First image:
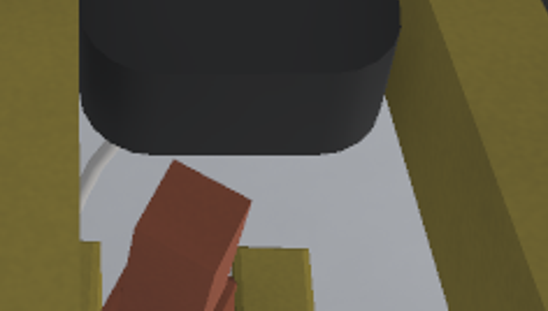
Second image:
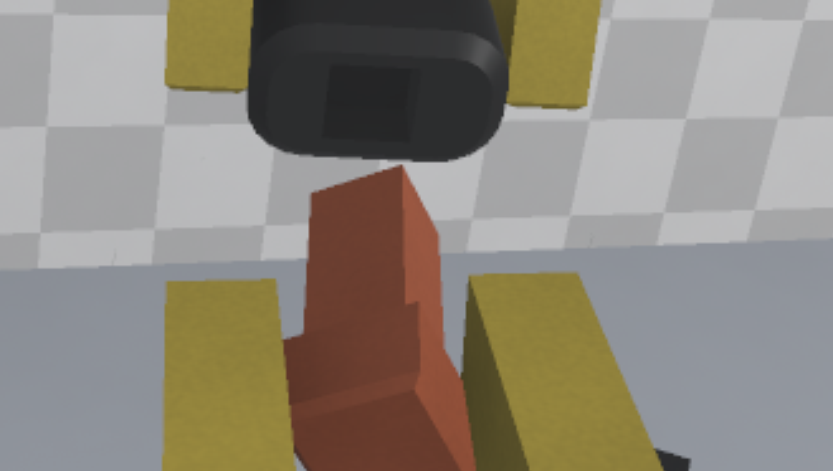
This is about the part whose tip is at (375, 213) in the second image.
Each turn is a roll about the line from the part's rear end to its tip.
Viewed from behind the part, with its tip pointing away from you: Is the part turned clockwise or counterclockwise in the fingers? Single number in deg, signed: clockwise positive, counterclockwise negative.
-26
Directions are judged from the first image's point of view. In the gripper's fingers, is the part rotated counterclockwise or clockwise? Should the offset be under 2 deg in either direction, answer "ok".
Clockwise
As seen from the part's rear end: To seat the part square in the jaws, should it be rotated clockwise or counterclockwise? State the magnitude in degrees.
Clockwise, 26 deg
